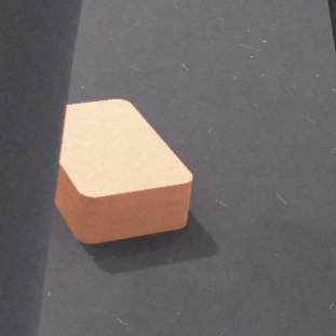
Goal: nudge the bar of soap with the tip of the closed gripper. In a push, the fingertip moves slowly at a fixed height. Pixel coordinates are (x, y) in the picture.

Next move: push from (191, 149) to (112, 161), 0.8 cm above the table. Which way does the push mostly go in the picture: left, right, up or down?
left

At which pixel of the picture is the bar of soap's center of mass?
(105, 166)

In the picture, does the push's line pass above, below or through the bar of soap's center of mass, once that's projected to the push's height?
Above it

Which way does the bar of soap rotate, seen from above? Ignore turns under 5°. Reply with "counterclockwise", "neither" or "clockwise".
counterclockwise
